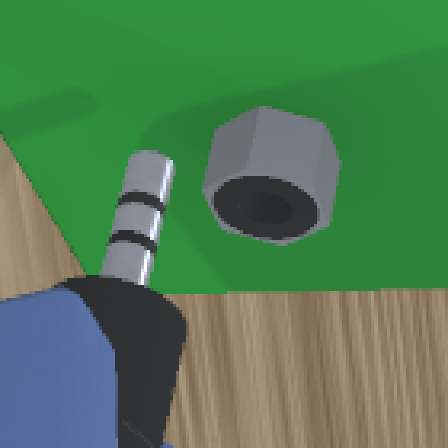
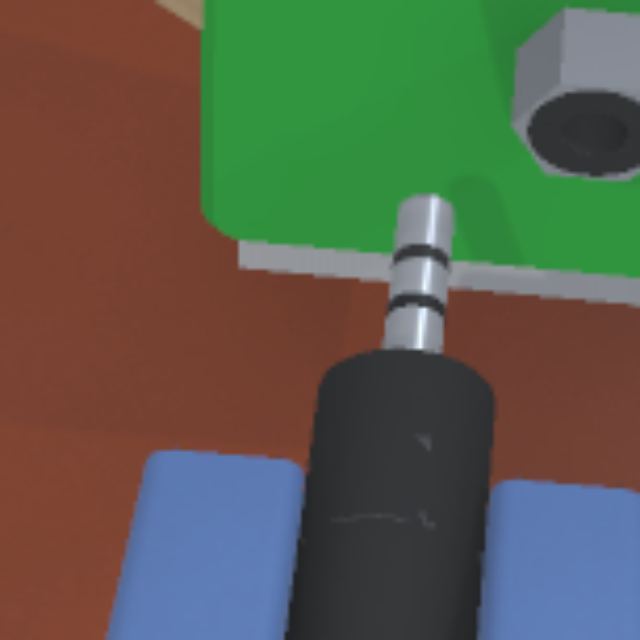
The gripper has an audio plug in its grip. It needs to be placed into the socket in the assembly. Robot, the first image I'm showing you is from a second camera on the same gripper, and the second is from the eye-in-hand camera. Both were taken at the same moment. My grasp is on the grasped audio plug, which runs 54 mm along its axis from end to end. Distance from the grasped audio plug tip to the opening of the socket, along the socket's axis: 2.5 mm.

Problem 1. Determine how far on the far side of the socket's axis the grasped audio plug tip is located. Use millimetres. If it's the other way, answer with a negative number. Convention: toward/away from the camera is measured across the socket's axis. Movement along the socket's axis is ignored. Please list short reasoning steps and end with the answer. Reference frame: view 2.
View 2: tip at (427, 205), socket at (594, 133)
View 1: tip at (153, 159), socket at (265, 208)
Let g be the gap along the axis, d the offset away from view 2's camera, and s the offset to the right in view 2
s ≈ -10.0 mm
In view 2 it looks 4.9 mm out along the axis: 0.78 g + 0.63 d + 0.03 s = 4.9
In view 1 it looks -8.9 mm across the axis (right is positive): -0.91 d + 0.42 s = -8.9
Solving: g = 2.5 mm, d = 5.2 mm
Answer: 5.2
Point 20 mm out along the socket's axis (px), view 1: (220, 430)
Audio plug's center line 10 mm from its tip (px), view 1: (126, 270)
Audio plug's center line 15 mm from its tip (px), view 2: (405, 414)
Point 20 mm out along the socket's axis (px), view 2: (580, 414)
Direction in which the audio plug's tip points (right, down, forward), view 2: [0.02, -0.71, 0.71]
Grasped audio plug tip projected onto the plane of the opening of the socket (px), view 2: (430, 174)
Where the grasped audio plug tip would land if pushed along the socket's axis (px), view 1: (159, 133)
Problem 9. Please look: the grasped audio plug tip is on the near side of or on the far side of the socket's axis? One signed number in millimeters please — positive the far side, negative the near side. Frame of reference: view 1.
-6.6
